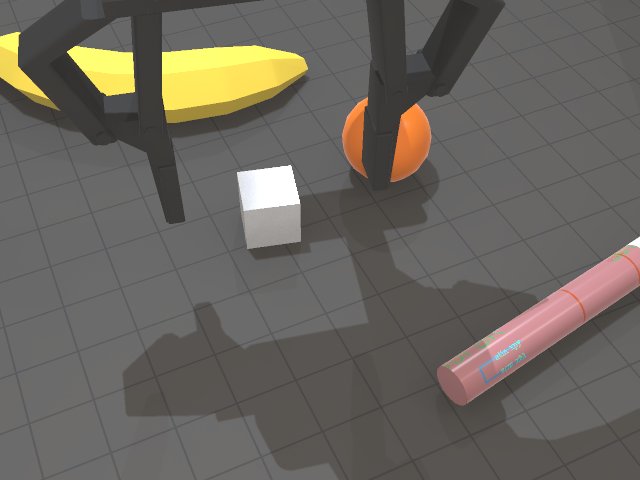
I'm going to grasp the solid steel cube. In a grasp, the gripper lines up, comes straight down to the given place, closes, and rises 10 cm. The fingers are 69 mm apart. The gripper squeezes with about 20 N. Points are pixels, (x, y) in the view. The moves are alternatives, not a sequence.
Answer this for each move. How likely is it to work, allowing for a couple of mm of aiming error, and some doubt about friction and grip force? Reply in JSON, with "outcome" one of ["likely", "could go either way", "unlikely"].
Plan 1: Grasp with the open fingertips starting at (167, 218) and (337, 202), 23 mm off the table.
{"outcome": "could go either way"}
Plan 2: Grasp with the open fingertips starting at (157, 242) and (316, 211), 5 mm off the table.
{"outcome": "likely"}
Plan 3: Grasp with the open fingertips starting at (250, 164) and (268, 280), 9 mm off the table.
{"outcome": "likely"}
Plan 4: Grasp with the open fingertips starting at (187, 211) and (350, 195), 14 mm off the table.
{"outcome": "likely"}
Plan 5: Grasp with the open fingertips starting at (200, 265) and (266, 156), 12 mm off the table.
{"outcome": "unlikely"}
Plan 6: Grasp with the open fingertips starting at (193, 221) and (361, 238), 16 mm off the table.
{"outcome": "unlikely"}
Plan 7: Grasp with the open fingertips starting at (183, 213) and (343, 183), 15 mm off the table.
{"outcome": "likely"}
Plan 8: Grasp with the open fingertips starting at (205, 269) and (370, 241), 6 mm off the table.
{"outcome": "unlikely"}
